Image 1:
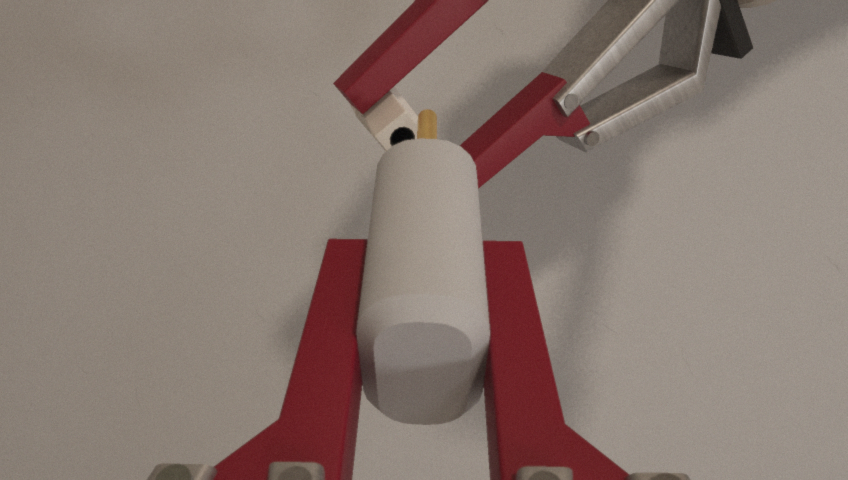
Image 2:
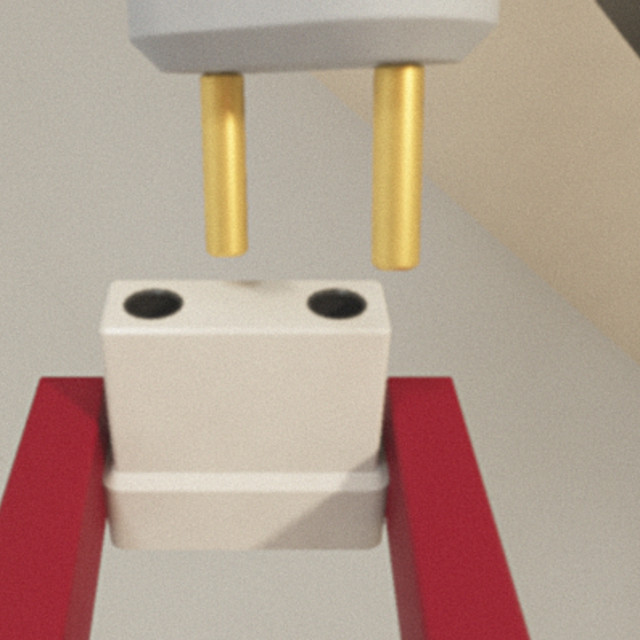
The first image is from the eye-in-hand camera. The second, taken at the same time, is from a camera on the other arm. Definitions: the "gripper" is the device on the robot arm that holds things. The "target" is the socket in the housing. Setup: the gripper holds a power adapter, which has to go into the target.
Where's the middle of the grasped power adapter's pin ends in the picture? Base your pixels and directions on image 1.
[427, 151]

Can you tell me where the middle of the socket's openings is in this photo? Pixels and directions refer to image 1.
[424, 165]

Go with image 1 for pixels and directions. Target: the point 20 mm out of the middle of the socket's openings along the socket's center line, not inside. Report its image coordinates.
[447, 199]

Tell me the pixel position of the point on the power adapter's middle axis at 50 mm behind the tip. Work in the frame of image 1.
[424, 311]

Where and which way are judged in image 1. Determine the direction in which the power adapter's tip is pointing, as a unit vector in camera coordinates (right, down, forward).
[0.02, -0.68, 0.73]

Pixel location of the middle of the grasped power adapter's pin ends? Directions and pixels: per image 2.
[306, 261]

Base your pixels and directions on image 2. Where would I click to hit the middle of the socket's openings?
[245, 303]

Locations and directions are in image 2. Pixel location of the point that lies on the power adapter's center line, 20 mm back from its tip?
[305, 42]

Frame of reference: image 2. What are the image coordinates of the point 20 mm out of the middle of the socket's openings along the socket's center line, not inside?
[244, 115]

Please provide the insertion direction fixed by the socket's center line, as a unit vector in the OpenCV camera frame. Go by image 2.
[0.00, 0.80, 0.59]

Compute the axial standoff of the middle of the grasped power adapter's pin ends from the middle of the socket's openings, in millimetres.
6.6 mm

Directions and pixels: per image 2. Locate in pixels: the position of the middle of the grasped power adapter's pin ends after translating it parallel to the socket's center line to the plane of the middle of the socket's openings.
[304, 319]

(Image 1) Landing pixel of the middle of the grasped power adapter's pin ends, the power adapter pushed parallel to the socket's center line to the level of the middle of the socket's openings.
[420, 141]

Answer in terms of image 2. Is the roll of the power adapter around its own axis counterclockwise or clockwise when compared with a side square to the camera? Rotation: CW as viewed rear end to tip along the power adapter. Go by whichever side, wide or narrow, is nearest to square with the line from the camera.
clockwise

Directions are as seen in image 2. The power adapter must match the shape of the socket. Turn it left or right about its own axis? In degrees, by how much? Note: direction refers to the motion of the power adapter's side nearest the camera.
right, 34°

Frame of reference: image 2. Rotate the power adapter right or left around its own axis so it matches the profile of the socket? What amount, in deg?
right, 34°

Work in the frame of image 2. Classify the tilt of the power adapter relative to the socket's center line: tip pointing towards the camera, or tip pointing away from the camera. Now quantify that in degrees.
towards, 20°

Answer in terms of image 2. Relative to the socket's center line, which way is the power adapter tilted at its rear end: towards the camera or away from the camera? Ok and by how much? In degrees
away, 20°

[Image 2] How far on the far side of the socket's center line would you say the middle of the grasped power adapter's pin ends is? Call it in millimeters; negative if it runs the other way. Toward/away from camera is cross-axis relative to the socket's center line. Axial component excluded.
-2.9

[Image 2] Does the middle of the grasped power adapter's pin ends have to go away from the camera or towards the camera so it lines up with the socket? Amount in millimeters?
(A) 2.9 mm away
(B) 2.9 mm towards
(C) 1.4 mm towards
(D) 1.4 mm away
A

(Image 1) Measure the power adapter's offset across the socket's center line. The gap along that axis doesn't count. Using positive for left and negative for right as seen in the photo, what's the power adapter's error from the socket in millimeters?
+1.1 mm
